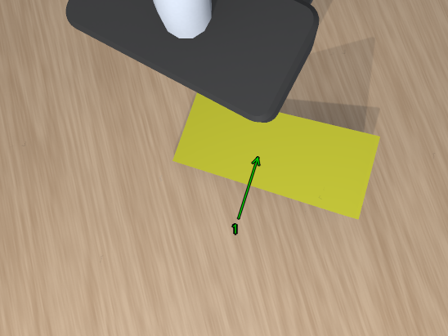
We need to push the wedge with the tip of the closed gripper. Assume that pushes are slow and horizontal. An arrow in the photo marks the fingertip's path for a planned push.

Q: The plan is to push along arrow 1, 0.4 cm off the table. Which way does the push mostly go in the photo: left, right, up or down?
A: up

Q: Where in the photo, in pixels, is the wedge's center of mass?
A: [293, 158]

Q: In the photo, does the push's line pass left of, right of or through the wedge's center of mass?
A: Left of it

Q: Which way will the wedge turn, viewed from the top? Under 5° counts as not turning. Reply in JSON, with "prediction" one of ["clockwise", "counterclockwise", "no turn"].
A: {"prediction": "clockwise"}
